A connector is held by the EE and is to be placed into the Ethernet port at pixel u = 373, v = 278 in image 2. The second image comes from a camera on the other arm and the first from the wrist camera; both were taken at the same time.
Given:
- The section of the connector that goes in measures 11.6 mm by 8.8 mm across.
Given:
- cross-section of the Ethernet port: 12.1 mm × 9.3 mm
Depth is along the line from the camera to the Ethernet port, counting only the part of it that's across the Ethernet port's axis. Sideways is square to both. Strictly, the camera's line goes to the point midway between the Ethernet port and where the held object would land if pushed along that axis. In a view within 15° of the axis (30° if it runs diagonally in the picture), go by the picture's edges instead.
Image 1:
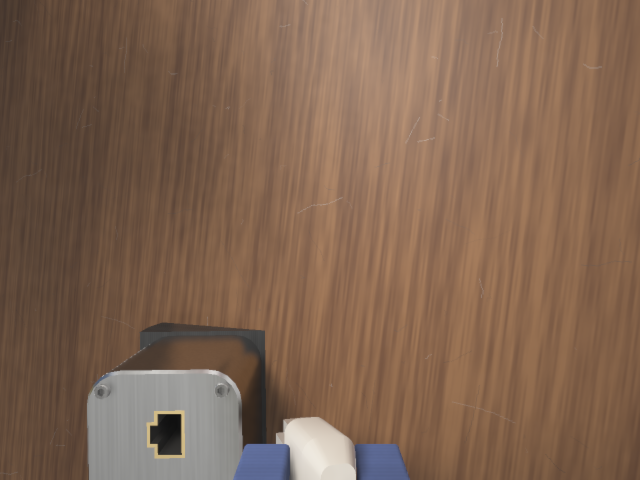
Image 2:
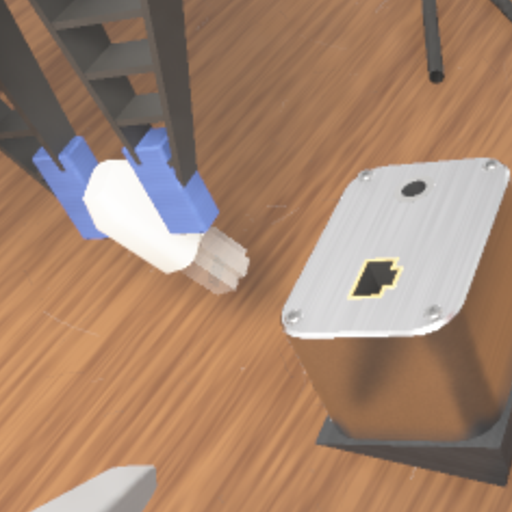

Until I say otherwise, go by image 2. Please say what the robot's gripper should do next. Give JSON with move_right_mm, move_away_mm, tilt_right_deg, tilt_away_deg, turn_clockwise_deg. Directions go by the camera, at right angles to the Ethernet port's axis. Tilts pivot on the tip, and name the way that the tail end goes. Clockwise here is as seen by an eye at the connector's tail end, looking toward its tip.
{"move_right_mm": 29.4, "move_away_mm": -22.8, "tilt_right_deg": 22, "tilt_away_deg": 3, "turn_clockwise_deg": -1}
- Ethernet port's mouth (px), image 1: (169, 434)
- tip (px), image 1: (294, 440)
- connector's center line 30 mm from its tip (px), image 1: (322, 475)
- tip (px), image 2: (232, 272)
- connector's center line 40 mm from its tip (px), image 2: (102, 183)
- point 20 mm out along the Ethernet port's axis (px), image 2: (343, 211)
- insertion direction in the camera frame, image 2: [0.29, 0.72, 0.64]
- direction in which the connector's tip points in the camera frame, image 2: [0.58, 0.46, 0.67]
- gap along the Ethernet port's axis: 3.5 mm
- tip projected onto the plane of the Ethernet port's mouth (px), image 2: (238, 283)
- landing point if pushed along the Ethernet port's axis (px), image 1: (295, 433)
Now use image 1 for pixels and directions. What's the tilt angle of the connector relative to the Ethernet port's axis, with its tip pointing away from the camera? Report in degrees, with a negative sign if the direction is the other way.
21
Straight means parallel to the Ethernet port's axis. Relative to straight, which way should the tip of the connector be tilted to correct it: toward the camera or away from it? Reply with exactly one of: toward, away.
toward
